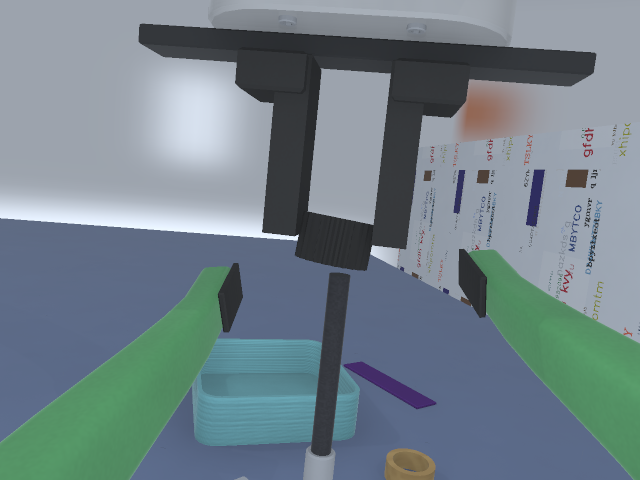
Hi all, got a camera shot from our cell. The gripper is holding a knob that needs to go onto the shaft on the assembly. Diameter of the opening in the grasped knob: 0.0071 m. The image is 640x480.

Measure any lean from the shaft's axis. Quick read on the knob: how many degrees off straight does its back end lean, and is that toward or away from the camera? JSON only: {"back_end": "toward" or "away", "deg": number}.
{"back_end": "away", "deg": 4}
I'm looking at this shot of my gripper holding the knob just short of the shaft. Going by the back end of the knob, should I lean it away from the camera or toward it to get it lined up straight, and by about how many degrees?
Toward the camera, 4°
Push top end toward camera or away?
toward
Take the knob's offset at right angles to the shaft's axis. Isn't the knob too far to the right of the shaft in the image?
No
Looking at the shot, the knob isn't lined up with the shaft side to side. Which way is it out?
Left
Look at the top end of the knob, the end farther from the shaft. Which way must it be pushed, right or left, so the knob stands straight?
Left
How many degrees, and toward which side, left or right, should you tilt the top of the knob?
6 degrees, left
